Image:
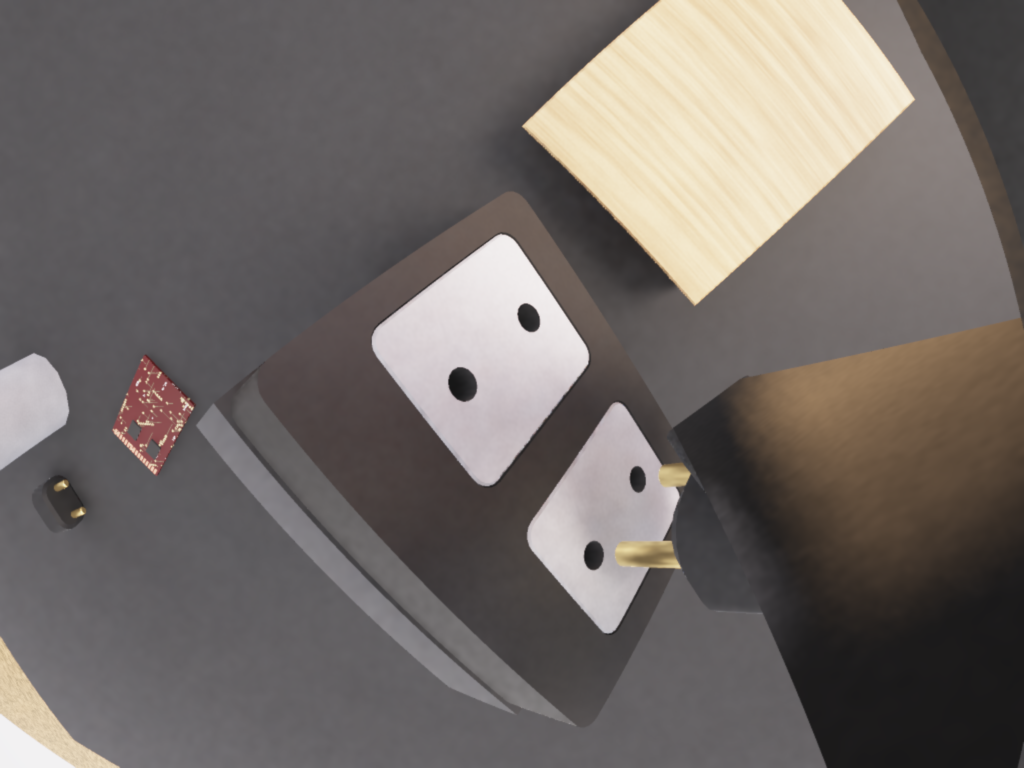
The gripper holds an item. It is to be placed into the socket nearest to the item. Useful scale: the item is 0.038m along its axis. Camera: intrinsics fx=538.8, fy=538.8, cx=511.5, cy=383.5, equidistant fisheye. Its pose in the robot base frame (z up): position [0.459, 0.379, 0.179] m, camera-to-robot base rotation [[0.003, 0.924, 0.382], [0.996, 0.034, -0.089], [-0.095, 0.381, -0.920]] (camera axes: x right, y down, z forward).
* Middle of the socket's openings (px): x=617, y=515
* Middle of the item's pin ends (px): x=643, y=513
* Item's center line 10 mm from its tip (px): x=690, y=510
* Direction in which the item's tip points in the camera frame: [-0.63, 0.19, 0.75]
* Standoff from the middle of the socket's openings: 4.3 mm
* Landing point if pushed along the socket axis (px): x=625, y=514
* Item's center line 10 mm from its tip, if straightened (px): x=690, y=509
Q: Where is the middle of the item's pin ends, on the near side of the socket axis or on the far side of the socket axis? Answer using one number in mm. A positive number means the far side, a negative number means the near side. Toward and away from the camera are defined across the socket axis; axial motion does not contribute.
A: +2.3
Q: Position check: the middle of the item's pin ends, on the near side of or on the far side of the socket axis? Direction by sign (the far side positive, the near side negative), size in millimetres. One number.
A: +2.3
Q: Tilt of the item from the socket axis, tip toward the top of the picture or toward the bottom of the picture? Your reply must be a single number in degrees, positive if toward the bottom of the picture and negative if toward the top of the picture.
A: -1
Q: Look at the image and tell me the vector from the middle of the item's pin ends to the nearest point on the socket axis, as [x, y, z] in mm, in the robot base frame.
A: [-0.7, -1.6, 1.4]
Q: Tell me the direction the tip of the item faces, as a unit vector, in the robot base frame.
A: [0.46, -0.69, -0.56]
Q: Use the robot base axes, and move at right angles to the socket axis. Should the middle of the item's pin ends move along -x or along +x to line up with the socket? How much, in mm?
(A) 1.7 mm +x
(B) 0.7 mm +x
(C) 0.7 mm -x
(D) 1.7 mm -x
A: C
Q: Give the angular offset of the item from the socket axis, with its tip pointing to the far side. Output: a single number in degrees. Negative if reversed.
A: 0
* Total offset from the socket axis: 2.3 mm
